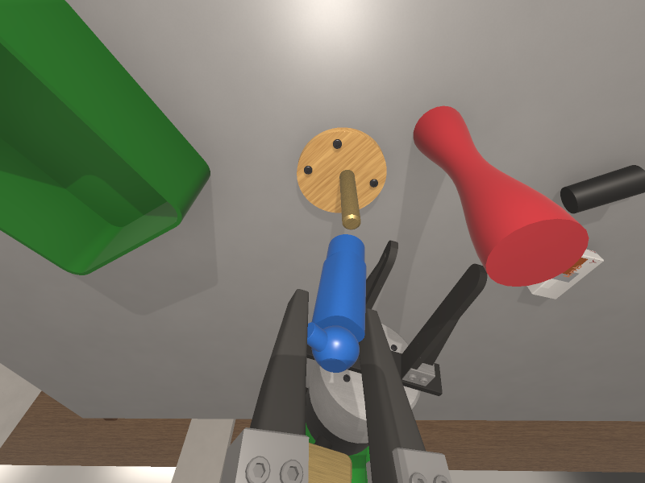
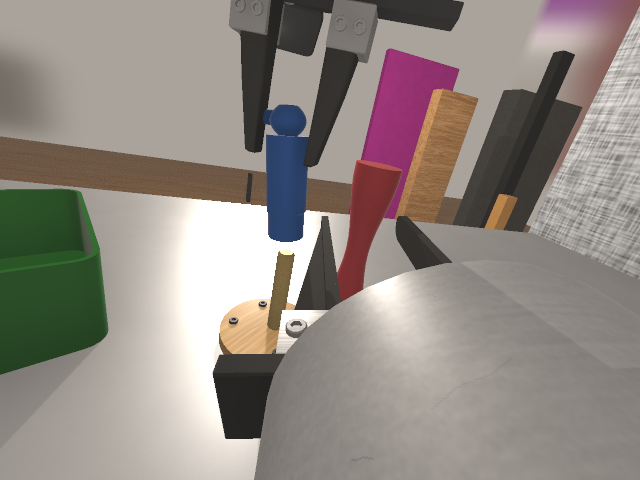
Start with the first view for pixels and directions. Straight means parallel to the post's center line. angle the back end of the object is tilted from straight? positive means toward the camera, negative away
+4°

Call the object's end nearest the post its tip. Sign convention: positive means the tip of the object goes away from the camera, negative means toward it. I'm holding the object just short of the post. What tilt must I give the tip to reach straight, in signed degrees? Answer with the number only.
-4

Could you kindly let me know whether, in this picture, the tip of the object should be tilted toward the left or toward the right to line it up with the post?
The tip should be tilted toward the left.

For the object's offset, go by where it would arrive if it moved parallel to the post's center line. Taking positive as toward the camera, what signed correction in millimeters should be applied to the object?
+6 mm

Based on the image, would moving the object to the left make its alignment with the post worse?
Yes
